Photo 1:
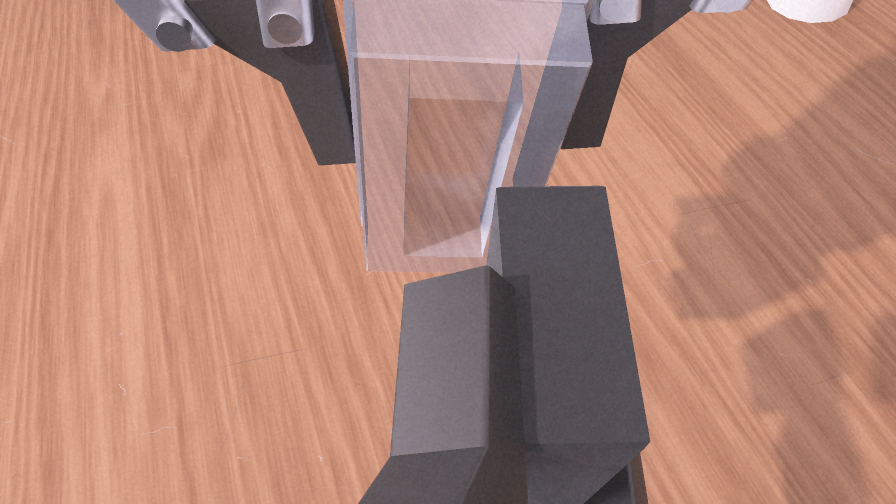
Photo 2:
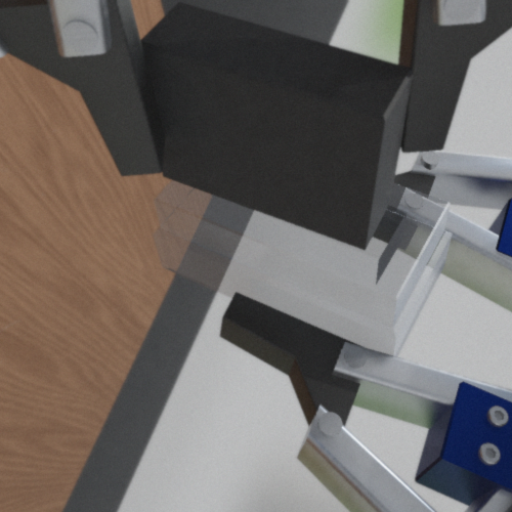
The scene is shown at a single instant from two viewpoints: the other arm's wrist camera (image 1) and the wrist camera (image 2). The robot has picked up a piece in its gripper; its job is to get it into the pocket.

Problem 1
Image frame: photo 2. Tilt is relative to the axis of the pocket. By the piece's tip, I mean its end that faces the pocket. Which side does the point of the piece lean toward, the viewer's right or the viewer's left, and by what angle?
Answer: The viewer's left, 2.1°
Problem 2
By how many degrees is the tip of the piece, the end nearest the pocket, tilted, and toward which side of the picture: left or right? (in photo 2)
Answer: 2.1° to the left
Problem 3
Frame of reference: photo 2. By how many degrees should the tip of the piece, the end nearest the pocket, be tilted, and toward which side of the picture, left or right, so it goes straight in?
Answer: 2.1° to the right
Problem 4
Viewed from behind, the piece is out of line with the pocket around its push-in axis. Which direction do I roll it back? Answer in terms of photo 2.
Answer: Clockwise
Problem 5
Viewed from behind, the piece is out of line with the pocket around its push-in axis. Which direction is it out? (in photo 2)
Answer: Counterclockwise
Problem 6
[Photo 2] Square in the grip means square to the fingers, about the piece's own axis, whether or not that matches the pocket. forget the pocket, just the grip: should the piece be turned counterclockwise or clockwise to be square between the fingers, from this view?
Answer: counterclockwise
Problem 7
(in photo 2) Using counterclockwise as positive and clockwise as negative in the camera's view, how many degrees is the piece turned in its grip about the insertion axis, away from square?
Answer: -29.0°
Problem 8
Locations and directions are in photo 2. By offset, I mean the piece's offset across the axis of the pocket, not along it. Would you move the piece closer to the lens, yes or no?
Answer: No
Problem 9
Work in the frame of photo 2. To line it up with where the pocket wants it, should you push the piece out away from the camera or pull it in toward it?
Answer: Push out
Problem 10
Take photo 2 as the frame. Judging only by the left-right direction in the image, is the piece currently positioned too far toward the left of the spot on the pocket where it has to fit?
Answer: Yes
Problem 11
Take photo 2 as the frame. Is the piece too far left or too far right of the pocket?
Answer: left
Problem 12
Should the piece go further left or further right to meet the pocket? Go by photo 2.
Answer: right
